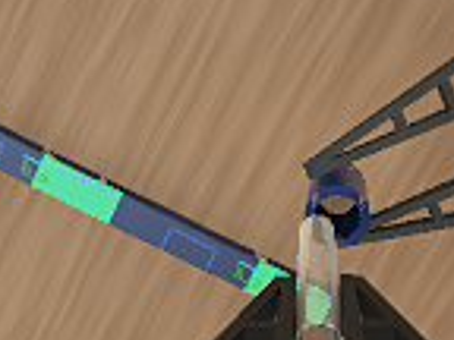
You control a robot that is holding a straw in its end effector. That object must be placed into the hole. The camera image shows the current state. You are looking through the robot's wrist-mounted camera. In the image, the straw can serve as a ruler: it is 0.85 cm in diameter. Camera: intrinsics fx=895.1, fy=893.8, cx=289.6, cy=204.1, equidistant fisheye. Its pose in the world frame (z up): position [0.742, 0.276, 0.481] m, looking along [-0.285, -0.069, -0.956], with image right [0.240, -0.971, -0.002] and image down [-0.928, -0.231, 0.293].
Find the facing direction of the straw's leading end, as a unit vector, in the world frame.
[-0.05, -0.03, -1.00]
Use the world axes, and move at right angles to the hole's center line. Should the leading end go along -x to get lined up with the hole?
No
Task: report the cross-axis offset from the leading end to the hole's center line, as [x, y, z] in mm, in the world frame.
[2.8, -4.4, 0.1]
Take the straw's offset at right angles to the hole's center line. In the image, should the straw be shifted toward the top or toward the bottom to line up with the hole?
Toward the top
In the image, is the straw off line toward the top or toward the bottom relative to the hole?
Toward the bottom
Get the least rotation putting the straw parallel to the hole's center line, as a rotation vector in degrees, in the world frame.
[-2, 1, 0]
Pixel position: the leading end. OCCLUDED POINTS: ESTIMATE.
[316, 231]
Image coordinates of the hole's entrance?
[337, 217]
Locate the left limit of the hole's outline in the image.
[314, 217]
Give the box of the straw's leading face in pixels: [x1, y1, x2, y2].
[299, 215, 333, 247]
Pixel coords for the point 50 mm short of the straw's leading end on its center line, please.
[318, 301]
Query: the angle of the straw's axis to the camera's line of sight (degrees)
15.8°
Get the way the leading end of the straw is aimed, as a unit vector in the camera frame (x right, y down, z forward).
[0.02, -0.24, 0.97]
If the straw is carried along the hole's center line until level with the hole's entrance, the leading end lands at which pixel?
[317, 223]
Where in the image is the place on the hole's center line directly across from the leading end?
[336, 225]
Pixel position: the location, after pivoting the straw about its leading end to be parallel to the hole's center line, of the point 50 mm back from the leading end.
[309, 294]
